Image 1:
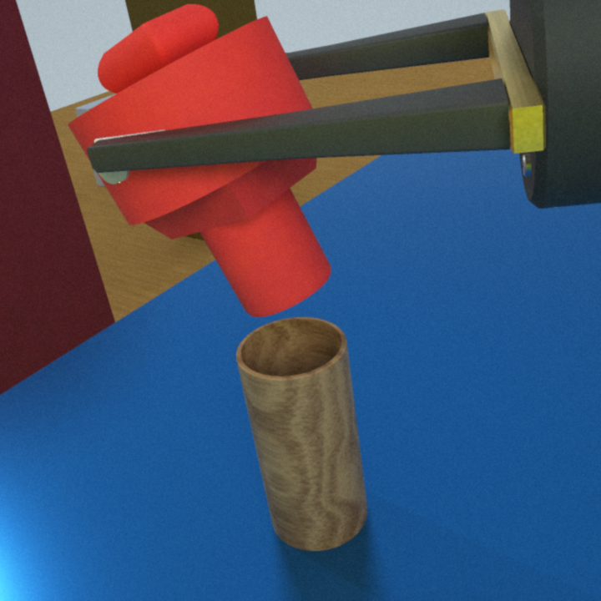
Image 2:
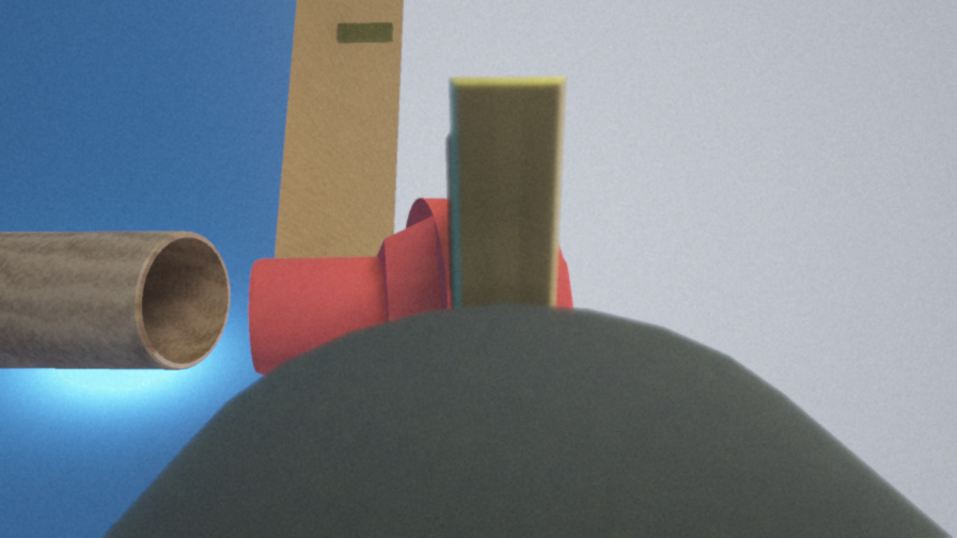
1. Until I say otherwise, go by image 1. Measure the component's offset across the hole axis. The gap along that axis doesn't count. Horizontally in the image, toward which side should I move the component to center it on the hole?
The left.
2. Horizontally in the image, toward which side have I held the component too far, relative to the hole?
The right.
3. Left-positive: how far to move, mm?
2.3 mm
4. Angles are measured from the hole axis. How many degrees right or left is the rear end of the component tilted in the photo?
18.6° left.
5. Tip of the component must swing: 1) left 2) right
1
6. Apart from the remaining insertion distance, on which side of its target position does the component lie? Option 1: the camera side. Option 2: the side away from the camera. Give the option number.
2
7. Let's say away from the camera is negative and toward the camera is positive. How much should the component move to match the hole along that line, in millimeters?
+3.1 mm
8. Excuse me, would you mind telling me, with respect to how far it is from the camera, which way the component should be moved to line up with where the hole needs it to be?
Nearer the camera
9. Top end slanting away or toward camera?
away
